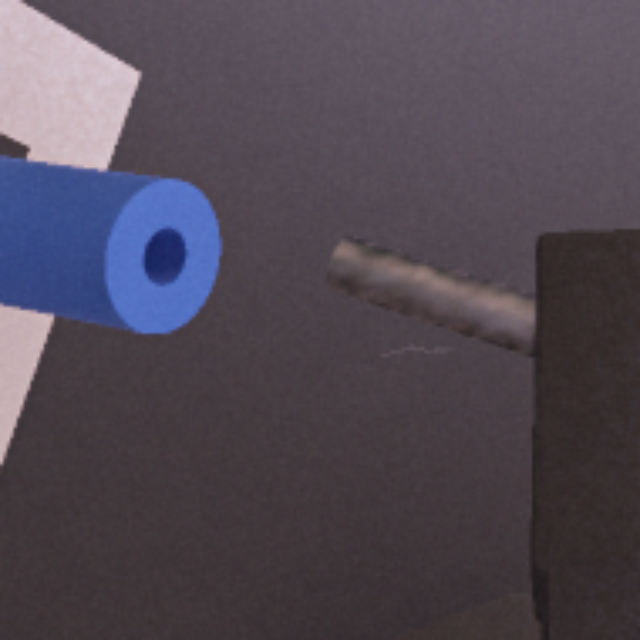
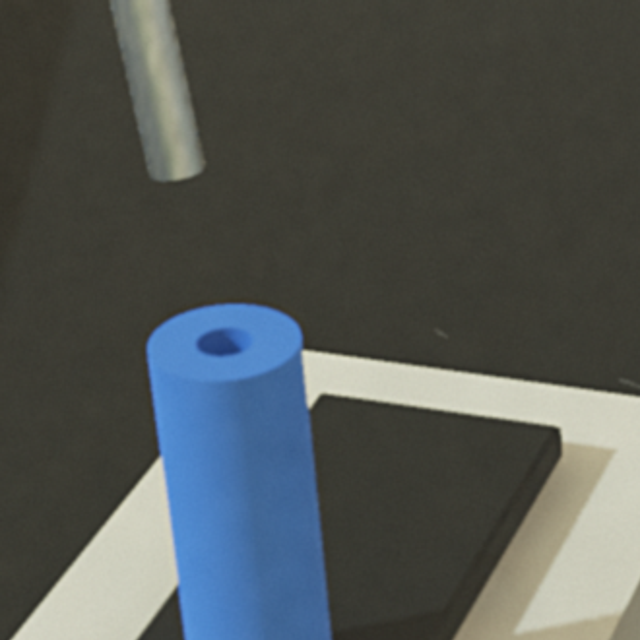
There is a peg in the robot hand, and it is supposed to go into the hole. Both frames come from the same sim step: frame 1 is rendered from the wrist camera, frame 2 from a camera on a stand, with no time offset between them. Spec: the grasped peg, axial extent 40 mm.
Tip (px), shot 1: (344,264)
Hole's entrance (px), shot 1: (165,256)
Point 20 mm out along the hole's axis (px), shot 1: (308,280)
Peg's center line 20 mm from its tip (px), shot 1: (511,319)
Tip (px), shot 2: (177,171)
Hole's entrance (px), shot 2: (224,342)
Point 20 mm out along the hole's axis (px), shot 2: (206,181)
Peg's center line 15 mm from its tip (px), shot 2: (147,35)
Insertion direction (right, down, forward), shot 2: [-0.01, 0.84, 0.54]
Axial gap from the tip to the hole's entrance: 22.3 mm
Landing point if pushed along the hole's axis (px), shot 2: (199,351)
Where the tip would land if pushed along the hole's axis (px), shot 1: (184,239)
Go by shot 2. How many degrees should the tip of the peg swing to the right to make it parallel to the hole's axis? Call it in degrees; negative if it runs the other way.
-5.3
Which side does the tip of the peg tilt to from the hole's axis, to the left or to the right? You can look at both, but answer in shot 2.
Right
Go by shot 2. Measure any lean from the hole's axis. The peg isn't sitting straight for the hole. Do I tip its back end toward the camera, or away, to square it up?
Toward
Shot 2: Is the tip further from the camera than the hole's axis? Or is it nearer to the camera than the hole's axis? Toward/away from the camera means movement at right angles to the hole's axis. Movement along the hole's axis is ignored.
Nearer
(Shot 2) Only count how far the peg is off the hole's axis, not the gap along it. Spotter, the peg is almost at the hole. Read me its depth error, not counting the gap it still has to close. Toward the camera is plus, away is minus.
+1.5 mm
